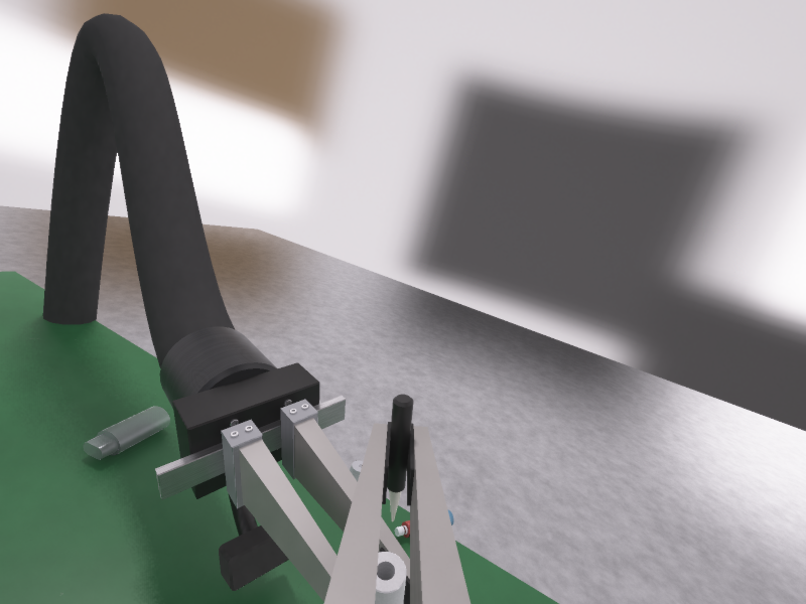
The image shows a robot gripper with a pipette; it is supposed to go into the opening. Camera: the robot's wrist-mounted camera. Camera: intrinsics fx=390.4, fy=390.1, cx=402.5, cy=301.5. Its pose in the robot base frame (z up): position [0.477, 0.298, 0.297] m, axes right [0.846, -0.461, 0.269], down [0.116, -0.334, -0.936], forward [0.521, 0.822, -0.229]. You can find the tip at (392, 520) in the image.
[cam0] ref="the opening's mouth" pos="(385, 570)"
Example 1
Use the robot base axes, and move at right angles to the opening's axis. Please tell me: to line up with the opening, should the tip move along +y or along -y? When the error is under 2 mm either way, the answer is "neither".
neither
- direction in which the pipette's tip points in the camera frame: [-0.08, 0.94, 0.34]
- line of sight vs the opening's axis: 36°
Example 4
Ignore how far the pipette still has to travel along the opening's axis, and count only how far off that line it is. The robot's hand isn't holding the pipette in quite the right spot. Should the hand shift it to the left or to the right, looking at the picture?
It should shift it to the left.
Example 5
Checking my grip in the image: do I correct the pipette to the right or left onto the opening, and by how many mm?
Left, 1.1 mm
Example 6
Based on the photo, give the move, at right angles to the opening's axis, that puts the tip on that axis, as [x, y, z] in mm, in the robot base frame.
[-1.2, 0.0, -0.3]
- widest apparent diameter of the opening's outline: 19 px
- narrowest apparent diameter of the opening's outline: 19 px
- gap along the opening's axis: 27.1 mm
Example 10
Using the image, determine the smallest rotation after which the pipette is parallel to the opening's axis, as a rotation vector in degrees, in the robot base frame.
[0, 0, 0]
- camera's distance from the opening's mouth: 19.6 cm
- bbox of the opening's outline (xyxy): [376, 561, 395, 580]
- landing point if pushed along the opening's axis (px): (388, 569)
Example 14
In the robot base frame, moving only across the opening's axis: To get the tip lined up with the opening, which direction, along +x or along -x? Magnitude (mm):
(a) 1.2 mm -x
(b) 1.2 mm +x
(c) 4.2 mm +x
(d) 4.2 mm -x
a
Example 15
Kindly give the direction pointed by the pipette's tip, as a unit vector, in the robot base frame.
[0.22, 0.00, -0.98]
